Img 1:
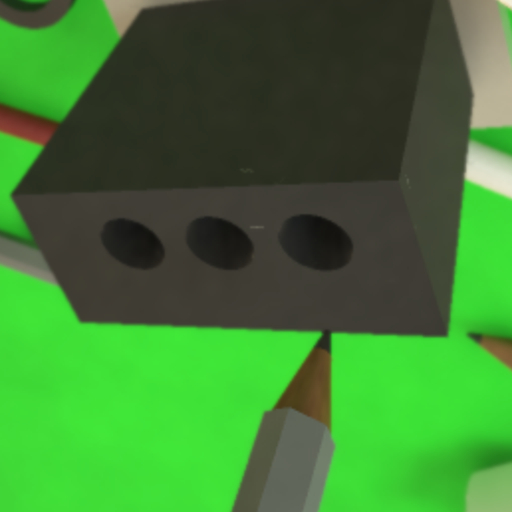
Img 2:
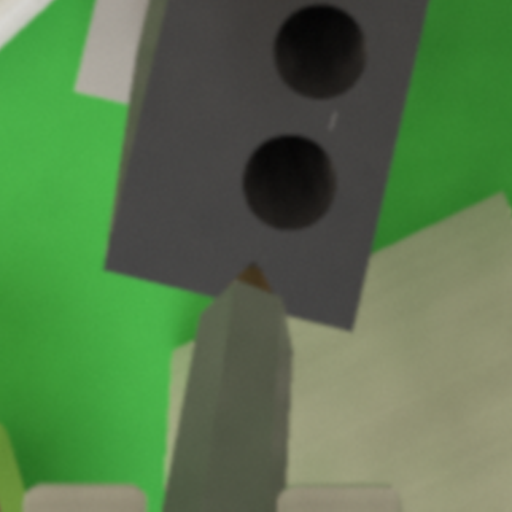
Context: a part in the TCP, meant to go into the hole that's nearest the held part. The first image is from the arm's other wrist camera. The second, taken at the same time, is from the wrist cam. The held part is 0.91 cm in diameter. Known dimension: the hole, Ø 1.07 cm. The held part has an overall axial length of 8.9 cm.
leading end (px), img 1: (328, 331)
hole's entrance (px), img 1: (315, 243)
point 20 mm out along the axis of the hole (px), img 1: (280, 366)
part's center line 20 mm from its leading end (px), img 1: (281, 490)
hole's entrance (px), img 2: (289, 182)
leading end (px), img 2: (254, 266)
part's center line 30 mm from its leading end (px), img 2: (232, 447)
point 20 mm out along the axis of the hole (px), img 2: (302, 295)
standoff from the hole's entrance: 12 mm
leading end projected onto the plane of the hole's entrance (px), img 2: (251, 203)
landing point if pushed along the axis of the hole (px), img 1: (344, 262)
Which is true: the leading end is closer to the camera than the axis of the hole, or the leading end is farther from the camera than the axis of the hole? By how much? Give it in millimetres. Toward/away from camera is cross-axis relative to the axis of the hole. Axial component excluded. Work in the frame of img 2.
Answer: farther, 2 mm
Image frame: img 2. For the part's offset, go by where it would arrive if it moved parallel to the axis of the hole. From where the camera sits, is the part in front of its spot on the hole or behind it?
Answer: behind
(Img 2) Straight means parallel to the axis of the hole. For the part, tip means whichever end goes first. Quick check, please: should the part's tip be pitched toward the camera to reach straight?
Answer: Yes
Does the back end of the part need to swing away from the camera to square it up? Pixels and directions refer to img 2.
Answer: Yes
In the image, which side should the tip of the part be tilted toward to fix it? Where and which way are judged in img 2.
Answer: Left
